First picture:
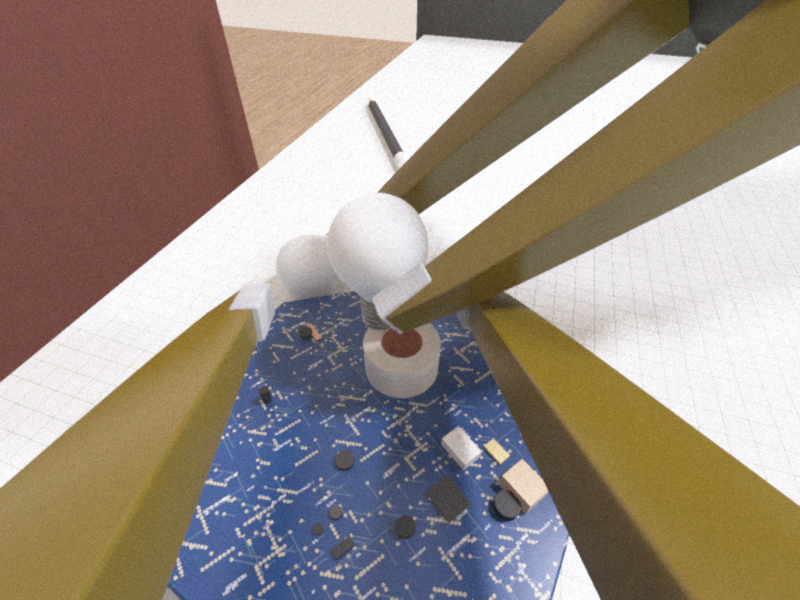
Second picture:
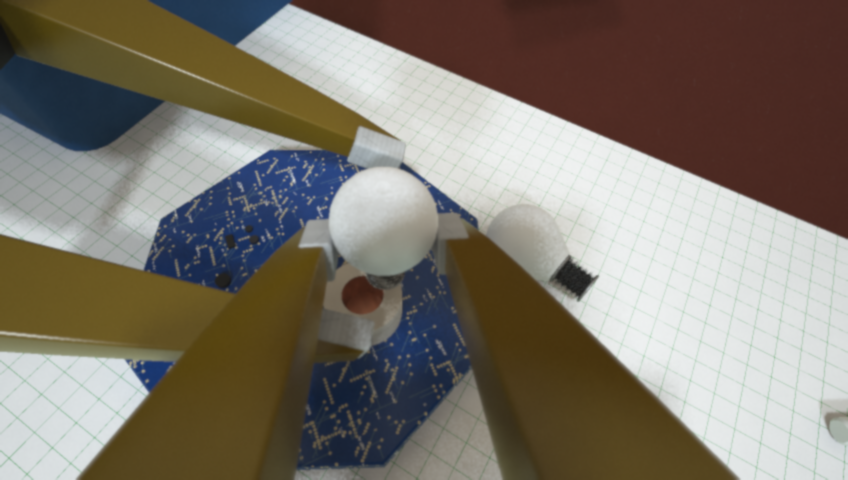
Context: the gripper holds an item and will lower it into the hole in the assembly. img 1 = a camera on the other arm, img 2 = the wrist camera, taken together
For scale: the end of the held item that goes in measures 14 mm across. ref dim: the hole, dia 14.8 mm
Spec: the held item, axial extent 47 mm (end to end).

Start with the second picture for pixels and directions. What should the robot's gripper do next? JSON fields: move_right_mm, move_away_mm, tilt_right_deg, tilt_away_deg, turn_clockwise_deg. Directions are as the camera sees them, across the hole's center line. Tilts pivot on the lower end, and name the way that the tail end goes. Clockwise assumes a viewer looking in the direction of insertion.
{"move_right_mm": -8.7, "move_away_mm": -4.6, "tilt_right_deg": -1, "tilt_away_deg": 0, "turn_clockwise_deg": 0}
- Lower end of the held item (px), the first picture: (381, 317)
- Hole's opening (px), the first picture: (401, 341)
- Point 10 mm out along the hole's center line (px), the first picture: (402, 322)
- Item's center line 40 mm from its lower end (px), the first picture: (377, 222)
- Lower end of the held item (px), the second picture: (385, 272)
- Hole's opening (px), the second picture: (362, 294)
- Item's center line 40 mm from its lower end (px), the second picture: (383, 204)
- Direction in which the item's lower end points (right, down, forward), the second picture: [-0.06, 0.52, 0.85]
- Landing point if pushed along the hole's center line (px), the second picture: (385, 279)
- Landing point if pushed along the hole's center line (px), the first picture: (381, 328)
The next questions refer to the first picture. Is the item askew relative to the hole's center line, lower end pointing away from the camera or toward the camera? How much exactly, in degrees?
Toward, 0.9°
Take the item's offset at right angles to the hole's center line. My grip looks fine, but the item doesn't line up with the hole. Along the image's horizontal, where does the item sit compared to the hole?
To the left of it.
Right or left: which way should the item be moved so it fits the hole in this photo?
right
